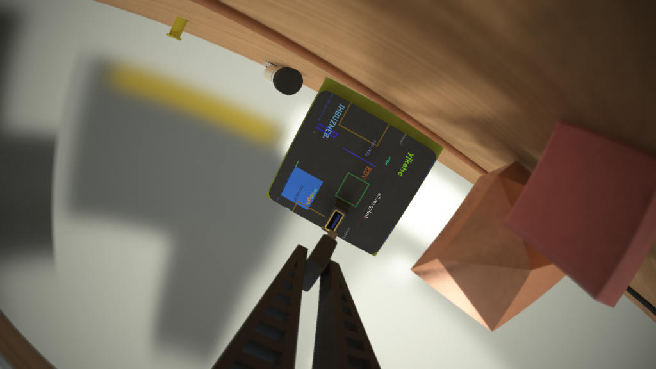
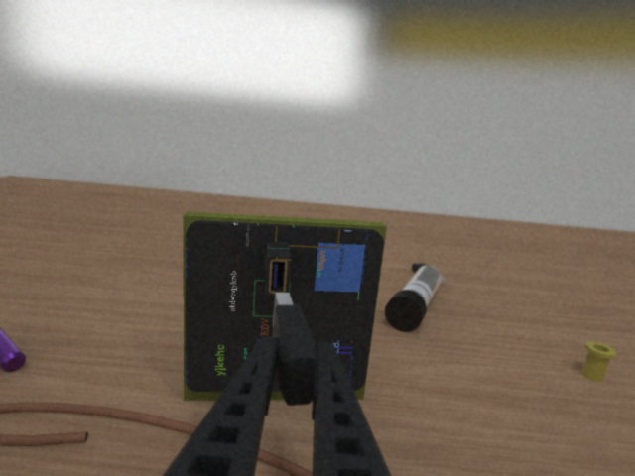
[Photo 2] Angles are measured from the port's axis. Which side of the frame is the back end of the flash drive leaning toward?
Right
